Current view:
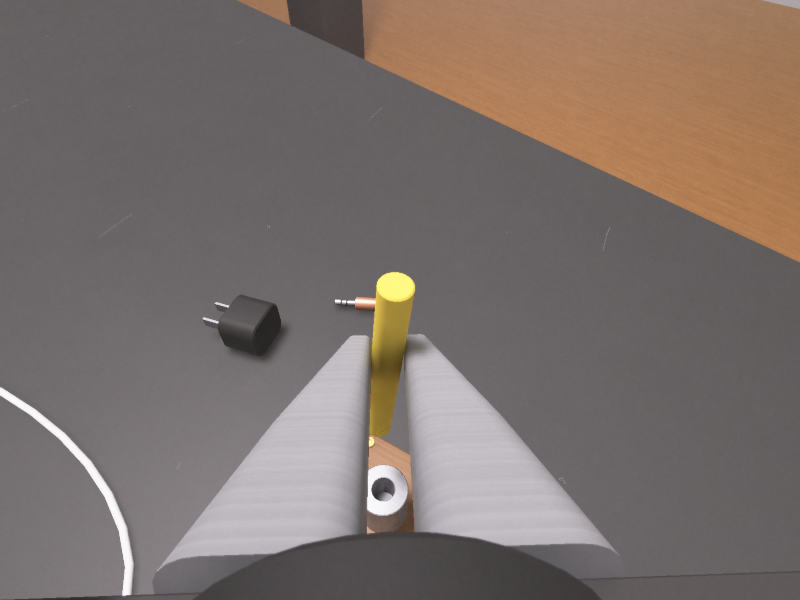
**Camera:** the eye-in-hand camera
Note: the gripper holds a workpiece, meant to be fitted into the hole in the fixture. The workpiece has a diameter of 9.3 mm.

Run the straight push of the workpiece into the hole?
Not yet. Swing the workpiece's tail end 4 degrees to the left and 3 degrees away from the viewer, pivoting on its bottom. Move the workpiece 0.5 mm to the right and 10.3 mm toward the viewer. Then guide it straight in.
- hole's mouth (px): (383,489)
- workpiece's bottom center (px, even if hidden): (378,425)
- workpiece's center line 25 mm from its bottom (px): (382,394)
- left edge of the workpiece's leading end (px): (367,426)
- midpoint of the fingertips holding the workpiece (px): (387,352)
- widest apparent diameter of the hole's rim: 23 px
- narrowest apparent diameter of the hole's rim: 23 px
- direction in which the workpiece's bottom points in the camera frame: [-0.09, 0.63, 0.77]
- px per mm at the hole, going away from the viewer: 2.4
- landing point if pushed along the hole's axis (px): (380,465)
